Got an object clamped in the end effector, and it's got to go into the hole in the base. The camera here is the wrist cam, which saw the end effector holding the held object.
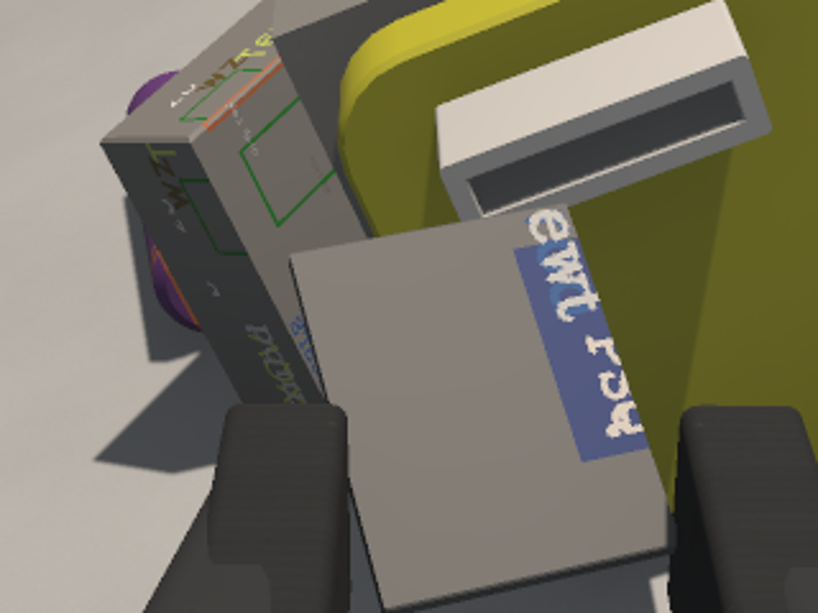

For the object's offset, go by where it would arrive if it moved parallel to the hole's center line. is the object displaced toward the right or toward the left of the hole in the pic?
toward the left
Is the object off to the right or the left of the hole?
It's off to the left.
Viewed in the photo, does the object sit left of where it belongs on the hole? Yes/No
Yes
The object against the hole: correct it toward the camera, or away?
away
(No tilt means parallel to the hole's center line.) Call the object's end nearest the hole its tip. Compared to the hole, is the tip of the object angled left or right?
Left.
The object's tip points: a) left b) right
a
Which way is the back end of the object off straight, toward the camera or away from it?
Away from the camera, by 34°.
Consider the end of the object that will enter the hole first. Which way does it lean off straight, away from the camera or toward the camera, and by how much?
Toward the camera, 34°
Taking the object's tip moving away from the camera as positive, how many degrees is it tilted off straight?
-34°
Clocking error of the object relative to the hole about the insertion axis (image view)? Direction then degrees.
CW 22 deg
